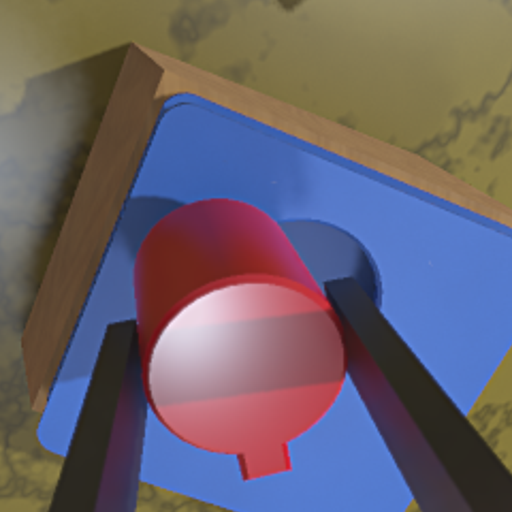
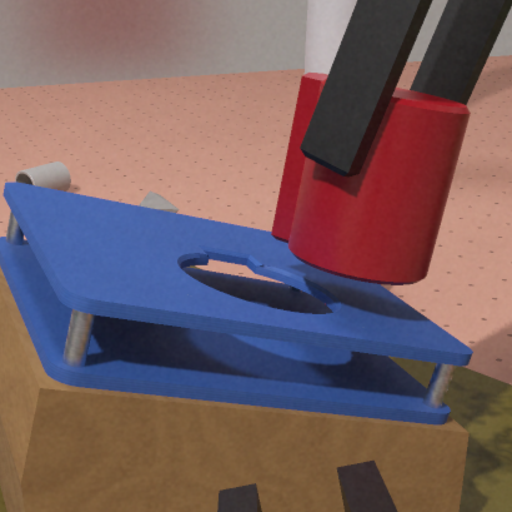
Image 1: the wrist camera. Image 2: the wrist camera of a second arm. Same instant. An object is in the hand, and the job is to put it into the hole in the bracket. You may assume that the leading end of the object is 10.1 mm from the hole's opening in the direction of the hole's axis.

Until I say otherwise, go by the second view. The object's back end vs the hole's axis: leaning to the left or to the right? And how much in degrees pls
Left, 5°

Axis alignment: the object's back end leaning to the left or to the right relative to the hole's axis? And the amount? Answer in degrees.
Left, 5°

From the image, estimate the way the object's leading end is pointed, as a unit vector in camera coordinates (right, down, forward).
[-0.18, 0.89, 0.42]

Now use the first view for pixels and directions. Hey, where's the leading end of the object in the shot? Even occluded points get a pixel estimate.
x=213, y=273

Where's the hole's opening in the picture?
x=294, y=302

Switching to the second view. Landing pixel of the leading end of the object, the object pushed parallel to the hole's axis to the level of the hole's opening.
x=344, y=299

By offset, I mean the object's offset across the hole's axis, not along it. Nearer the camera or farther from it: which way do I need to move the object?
Nearer the camera.

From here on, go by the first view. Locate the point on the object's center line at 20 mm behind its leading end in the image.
x=227, y=312

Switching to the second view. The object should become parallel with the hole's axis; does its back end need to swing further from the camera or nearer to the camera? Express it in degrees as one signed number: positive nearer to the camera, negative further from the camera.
-2

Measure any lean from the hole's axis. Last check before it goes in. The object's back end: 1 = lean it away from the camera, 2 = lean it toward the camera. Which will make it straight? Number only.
1

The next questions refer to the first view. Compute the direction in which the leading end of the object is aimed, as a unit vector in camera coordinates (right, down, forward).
[-0.11, -0.40, 0.91]

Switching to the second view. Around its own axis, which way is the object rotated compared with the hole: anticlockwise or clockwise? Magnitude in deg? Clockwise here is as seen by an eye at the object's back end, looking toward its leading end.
Anticlockwise, 34°

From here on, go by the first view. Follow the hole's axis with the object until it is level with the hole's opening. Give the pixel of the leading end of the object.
x=211, y=258

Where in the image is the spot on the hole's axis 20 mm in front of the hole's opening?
x=309, y=338

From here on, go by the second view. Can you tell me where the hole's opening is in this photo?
x=260, y=281

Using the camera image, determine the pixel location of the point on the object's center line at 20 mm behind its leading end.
x=374, y=187

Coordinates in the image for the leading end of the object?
x=356, y=263

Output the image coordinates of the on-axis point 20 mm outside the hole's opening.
x=281, y=206

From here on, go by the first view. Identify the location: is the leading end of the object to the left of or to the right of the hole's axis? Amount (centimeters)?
Left, 1.70 cm

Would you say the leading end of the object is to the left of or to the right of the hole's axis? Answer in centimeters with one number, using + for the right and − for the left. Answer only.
-1.70
